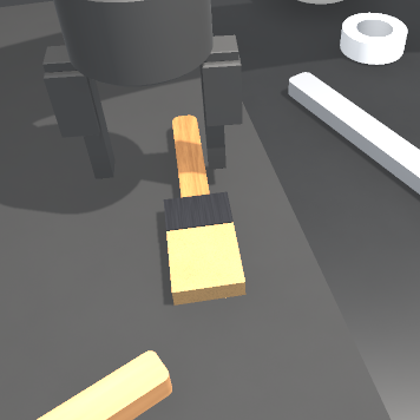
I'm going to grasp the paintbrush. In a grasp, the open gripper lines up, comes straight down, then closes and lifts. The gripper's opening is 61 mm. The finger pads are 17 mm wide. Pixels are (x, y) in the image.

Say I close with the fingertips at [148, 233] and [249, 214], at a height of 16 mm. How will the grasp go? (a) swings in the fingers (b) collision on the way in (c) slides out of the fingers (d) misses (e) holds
d
